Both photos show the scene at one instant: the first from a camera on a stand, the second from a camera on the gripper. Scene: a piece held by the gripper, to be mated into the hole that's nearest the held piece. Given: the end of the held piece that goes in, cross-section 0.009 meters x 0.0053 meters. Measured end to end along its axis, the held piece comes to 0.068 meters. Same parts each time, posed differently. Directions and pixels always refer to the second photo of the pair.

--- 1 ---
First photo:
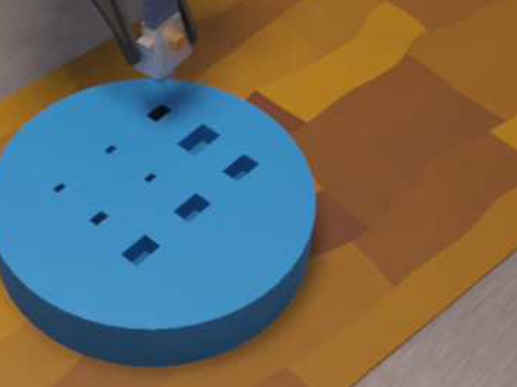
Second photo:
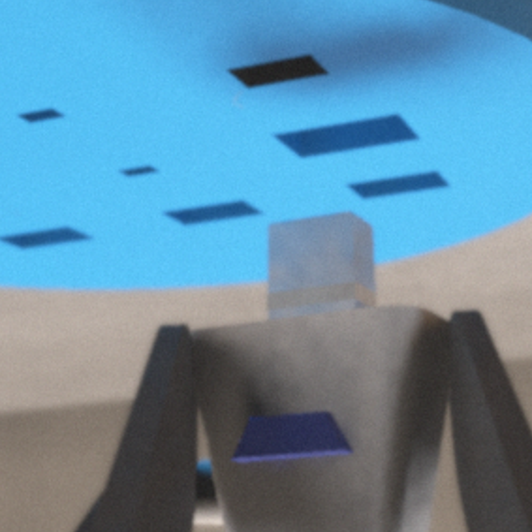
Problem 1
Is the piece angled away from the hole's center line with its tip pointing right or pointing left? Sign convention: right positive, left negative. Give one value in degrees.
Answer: 1
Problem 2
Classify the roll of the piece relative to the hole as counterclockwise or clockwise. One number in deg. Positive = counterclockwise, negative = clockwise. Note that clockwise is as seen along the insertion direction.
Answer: 4
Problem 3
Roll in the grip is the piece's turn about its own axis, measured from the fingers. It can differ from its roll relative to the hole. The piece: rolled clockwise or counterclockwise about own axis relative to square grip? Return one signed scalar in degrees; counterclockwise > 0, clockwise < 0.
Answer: 24
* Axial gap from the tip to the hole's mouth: 17.7 mm

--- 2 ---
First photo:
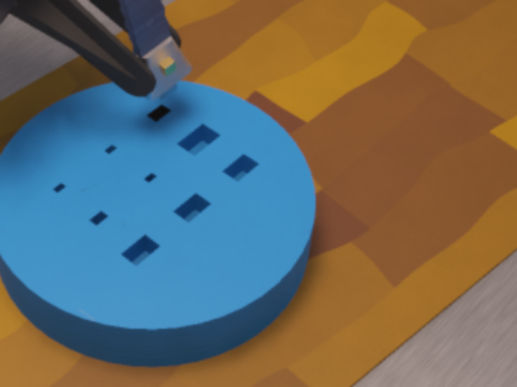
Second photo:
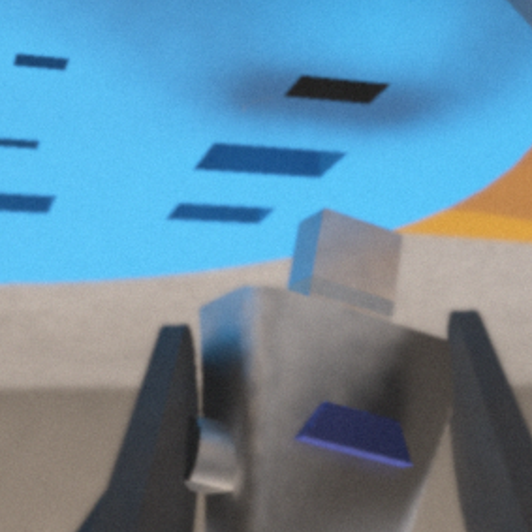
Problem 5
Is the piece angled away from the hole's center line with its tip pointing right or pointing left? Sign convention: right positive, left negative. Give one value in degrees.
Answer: 11
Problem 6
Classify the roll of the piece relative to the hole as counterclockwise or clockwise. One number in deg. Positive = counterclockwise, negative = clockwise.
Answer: -8
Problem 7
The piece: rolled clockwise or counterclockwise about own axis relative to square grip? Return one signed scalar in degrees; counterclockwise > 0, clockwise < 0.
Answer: -29
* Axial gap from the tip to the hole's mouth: 13.6 mm

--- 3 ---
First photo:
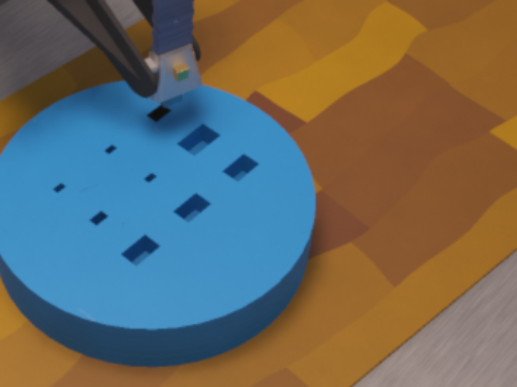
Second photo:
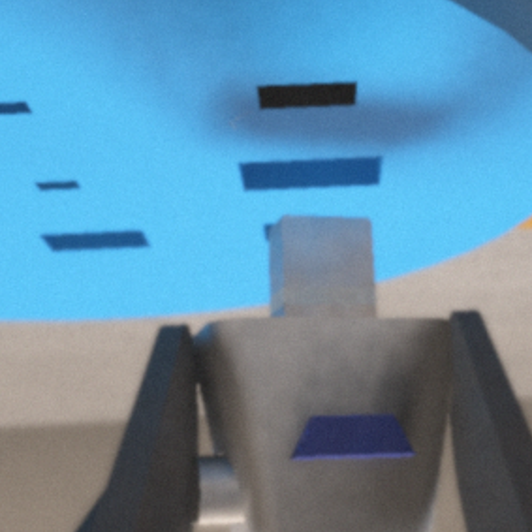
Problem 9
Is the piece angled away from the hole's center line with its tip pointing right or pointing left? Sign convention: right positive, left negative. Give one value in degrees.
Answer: 0
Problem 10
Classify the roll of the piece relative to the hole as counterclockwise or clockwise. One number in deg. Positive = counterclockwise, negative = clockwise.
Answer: -17
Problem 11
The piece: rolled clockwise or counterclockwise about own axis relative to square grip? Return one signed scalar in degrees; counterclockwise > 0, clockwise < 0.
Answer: -17
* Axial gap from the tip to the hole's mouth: 11.1 mm
